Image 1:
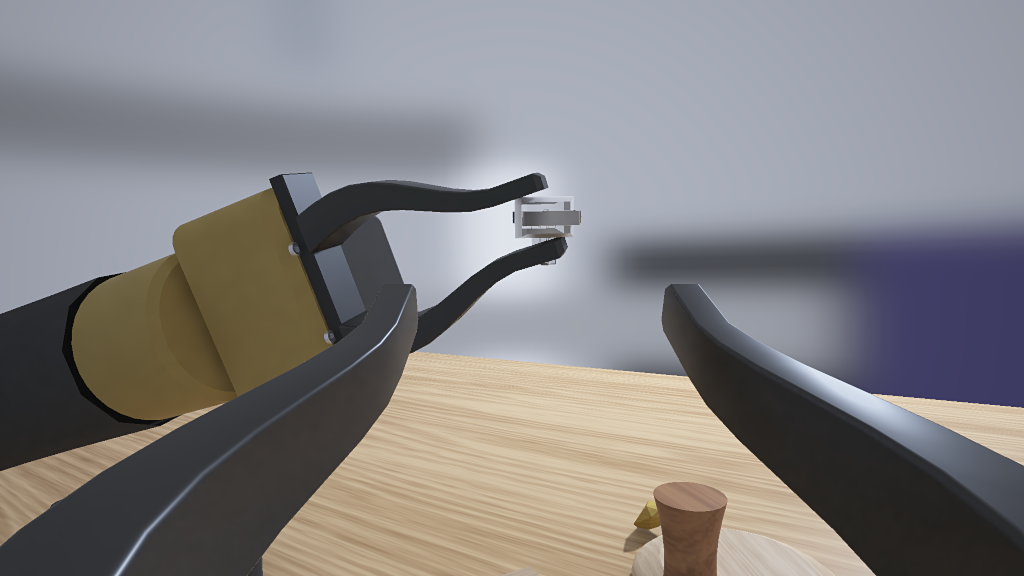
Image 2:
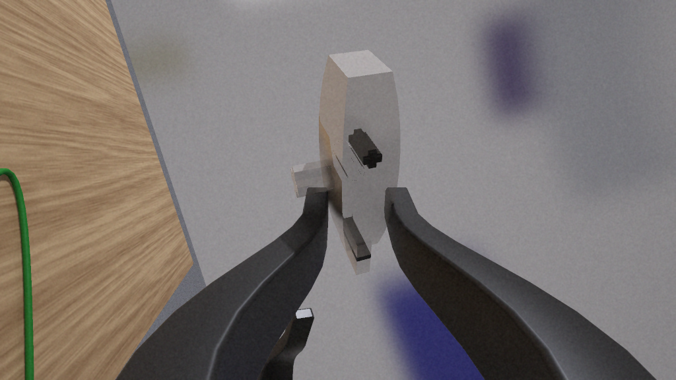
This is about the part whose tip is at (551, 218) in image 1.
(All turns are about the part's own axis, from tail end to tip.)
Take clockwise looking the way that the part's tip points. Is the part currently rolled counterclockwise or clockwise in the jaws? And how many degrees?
Counterclockwise, 18°
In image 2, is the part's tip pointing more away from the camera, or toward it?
Away
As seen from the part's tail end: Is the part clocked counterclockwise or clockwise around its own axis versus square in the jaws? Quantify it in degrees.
Counterclockwise, 18°
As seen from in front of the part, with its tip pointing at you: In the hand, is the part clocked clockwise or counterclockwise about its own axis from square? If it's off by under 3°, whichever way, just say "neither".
Clockwise
